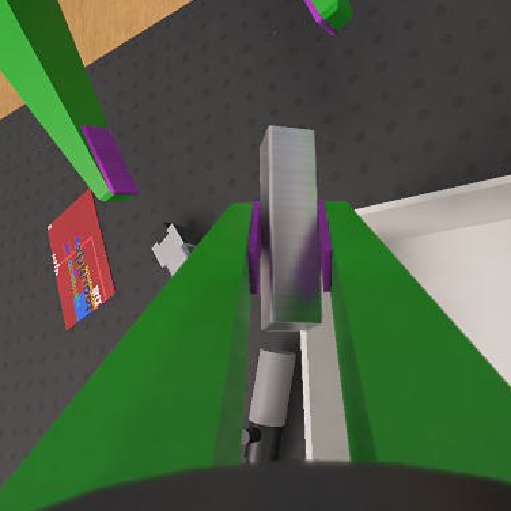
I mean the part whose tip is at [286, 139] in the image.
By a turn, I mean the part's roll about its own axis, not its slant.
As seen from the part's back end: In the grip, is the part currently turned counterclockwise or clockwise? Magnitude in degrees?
clockwise, 15°
